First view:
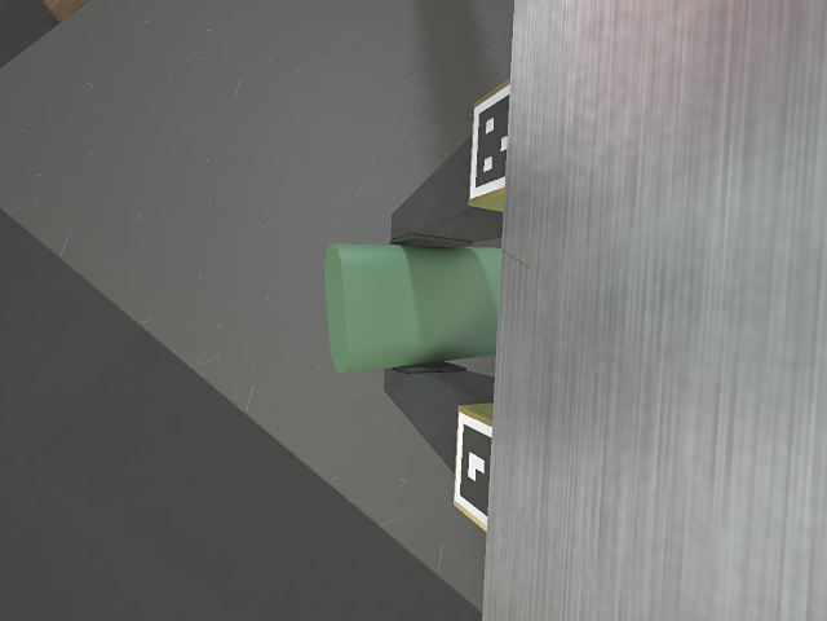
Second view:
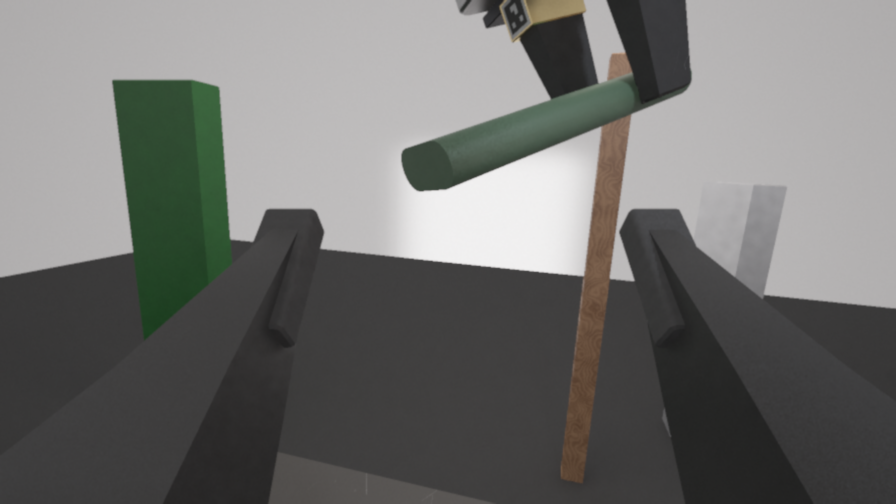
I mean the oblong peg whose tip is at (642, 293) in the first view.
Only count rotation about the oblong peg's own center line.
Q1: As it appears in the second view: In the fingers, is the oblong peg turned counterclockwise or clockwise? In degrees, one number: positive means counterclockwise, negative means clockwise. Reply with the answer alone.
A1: -8.0

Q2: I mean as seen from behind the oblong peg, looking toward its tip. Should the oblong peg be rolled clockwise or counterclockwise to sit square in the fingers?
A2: Clockwise

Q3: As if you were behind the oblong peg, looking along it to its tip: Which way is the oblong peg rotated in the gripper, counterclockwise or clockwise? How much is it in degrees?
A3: 8.0° counterclockwise

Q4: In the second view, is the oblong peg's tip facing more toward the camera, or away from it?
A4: Toward

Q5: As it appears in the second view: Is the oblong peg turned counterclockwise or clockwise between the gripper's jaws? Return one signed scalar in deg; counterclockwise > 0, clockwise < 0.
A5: -8.0
